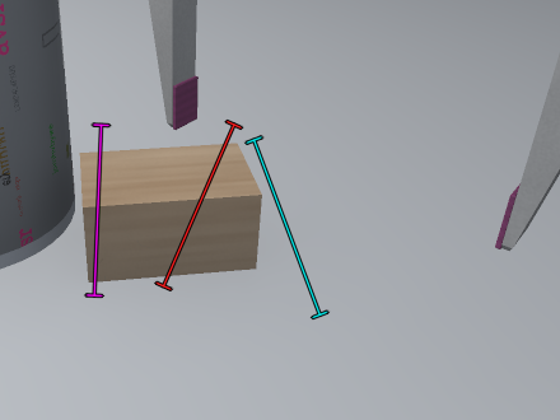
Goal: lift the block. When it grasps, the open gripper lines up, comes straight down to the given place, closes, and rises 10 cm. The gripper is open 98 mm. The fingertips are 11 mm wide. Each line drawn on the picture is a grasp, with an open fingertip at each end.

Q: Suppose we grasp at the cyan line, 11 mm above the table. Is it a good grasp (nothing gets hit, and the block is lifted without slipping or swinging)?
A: No
